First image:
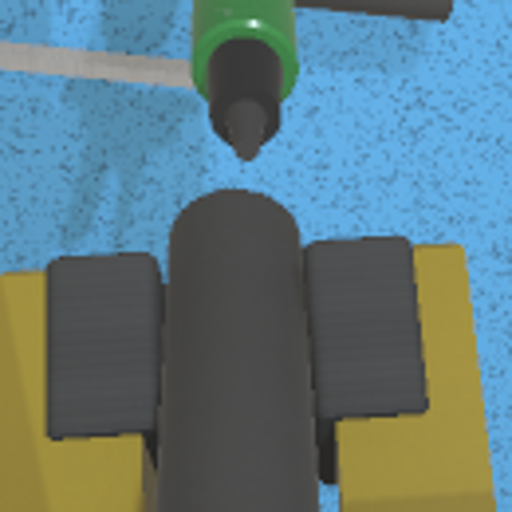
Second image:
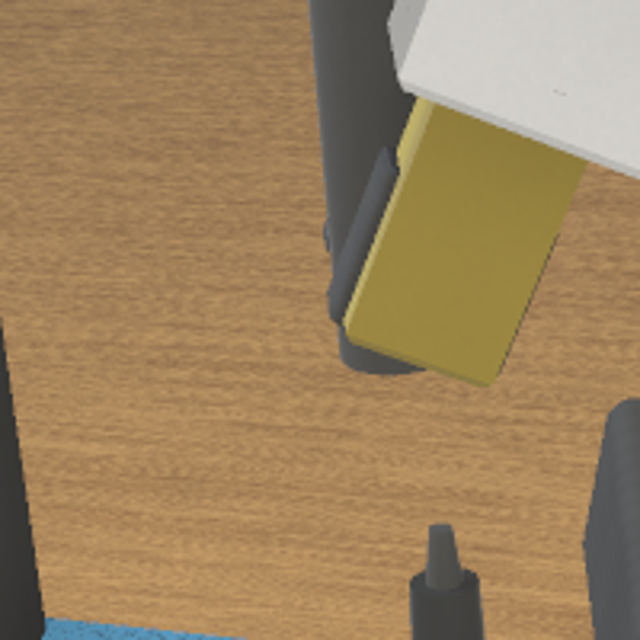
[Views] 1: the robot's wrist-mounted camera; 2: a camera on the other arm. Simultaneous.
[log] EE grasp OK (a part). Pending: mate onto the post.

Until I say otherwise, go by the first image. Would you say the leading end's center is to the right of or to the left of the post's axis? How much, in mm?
Left, 1 mm
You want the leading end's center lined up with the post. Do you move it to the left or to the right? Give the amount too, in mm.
Right, 1 mm
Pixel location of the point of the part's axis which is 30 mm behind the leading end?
[237, 463]
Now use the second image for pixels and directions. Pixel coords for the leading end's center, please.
[398, 355]
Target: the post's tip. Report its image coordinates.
[440, 527]
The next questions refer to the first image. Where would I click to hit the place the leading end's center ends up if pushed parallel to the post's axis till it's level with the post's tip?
[234, 123]
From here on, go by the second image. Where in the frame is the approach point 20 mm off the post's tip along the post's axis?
[429, 362]
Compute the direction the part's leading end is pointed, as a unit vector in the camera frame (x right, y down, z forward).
[0.07, 0.87, 0.49]
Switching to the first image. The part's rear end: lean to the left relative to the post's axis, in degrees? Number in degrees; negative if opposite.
0
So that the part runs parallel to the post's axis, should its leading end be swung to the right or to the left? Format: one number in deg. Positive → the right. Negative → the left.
0
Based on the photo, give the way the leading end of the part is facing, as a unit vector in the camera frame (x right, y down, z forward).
[-0.08, -0.68, 0.73]
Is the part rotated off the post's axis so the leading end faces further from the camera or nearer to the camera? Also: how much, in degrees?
0°
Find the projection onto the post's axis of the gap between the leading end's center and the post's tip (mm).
21 mm
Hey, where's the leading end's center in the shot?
[235, 242]
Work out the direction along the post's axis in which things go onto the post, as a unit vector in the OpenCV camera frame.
[-0.08, -0.68, 0.73]
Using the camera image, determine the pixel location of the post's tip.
[246, 150]
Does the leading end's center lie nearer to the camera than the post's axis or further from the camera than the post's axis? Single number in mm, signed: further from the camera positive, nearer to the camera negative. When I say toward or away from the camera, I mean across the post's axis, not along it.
-3
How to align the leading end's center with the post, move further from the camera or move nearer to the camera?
Further
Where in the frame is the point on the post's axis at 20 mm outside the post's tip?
[249, 261]
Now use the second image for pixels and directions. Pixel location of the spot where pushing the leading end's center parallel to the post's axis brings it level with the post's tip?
[411, 534]
